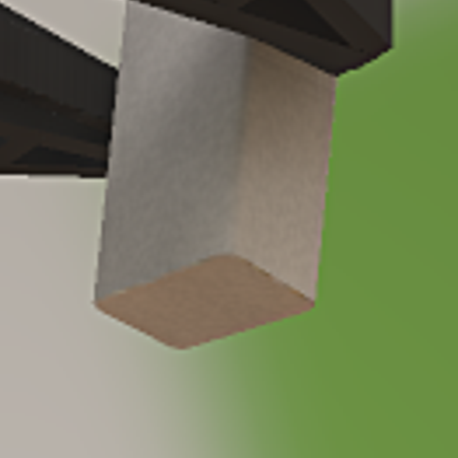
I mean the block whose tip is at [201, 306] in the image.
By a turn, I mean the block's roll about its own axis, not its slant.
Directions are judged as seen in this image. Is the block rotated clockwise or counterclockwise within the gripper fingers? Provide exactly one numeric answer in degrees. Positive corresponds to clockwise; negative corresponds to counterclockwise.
6.5
